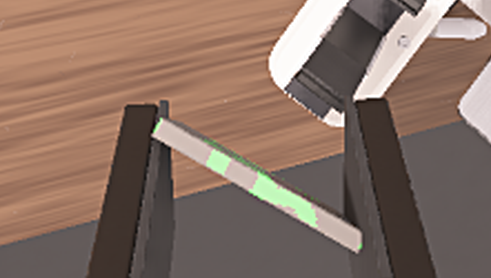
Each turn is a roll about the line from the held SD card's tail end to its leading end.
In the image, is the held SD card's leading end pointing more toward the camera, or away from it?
Away
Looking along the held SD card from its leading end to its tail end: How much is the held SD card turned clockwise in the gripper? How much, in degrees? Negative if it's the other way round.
-30
